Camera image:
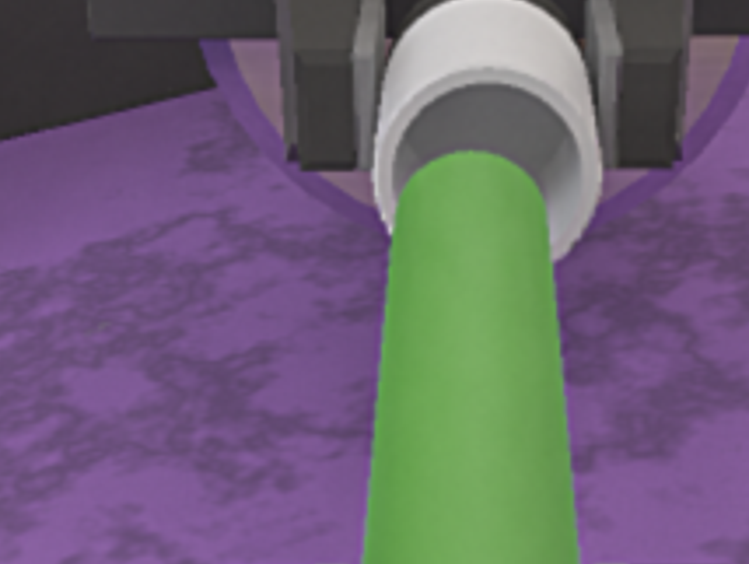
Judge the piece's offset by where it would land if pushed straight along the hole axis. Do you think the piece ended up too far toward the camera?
No
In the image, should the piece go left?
No
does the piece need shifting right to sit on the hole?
yes
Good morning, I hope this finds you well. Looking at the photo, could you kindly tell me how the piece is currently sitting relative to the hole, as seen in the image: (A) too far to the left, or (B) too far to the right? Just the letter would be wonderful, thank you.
A
